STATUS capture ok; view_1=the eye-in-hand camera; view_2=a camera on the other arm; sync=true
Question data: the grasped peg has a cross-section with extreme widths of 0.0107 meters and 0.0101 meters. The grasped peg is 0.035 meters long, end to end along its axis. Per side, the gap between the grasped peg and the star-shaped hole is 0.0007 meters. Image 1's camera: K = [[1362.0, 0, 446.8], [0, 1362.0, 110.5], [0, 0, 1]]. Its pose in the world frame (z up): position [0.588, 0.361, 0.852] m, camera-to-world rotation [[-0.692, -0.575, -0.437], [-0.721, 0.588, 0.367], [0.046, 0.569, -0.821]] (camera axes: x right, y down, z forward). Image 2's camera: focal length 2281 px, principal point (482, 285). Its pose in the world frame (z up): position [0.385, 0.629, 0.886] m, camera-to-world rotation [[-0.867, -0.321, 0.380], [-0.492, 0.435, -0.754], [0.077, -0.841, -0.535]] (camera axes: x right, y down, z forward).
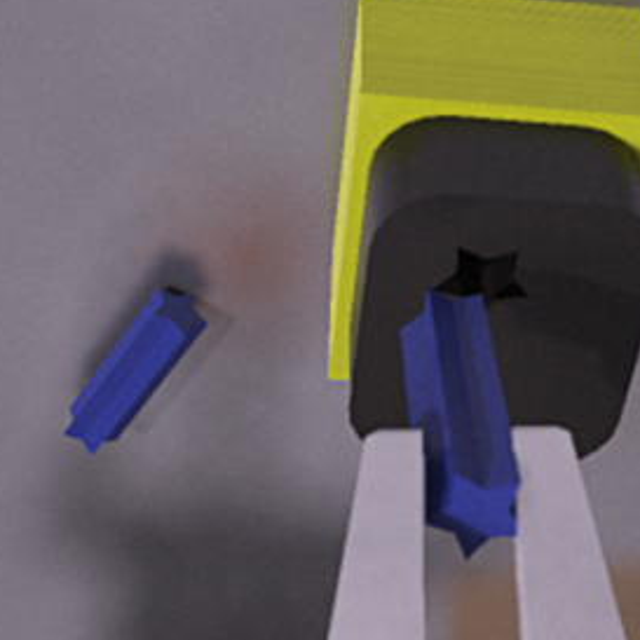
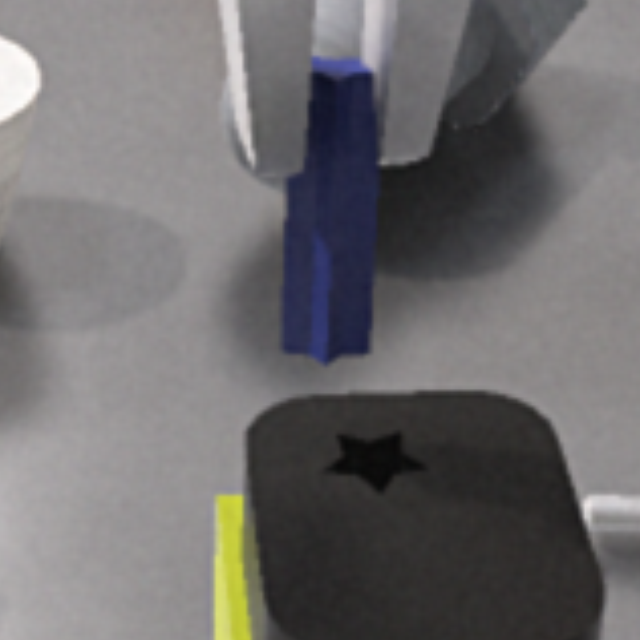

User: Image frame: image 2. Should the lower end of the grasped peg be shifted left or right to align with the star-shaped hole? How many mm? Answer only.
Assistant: 7 mm right

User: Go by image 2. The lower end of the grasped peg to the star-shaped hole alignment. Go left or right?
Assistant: Right

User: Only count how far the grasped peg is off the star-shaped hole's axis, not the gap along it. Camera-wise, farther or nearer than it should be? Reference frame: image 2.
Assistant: Farther

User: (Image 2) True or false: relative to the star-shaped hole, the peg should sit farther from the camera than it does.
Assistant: False

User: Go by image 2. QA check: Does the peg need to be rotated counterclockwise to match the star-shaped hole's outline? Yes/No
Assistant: Yes

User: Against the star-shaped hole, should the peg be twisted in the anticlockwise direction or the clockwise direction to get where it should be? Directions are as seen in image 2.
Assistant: anticlockwise

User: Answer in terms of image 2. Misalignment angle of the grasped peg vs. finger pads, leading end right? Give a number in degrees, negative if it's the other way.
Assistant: -4

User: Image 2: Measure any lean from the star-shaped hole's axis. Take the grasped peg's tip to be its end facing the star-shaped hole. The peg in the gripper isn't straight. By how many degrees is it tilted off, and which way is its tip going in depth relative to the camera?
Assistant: 12°, tip toward the camera

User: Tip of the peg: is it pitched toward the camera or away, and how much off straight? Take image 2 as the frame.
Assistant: Toward, 12°
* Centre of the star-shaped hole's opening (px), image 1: (482, 281)
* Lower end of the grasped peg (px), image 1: (446, 322)
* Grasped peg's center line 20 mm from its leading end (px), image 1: (463, 422)
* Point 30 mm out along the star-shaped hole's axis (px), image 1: (500, 459)
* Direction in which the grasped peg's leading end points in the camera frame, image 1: [-0.09, -0.39, 0.92]
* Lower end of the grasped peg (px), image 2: (325, 348)
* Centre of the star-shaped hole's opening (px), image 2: (374, 459)
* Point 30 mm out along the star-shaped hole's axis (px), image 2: (387, 250)
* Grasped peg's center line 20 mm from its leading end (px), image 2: (331, 190)
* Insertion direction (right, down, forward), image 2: [-0.08, 0.84, 0.53]
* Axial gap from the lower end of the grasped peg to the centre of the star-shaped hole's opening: 13 mm
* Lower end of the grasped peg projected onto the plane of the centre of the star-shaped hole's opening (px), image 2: (320, 438)
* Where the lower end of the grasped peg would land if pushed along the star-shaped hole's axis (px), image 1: (442, 250)

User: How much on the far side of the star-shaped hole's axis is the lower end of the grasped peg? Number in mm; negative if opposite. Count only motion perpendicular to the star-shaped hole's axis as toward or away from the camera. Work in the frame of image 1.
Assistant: -6

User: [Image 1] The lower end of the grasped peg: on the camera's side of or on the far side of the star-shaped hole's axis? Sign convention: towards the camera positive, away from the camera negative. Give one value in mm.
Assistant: 6

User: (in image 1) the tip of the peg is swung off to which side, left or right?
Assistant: left

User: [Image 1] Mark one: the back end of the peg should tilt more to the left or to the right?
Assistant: left

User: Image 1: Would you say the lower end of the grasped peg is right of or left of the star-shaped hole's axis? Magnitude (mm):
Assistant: 5 mm left

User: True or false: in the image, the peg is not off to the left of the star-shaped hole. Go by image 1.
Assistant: False
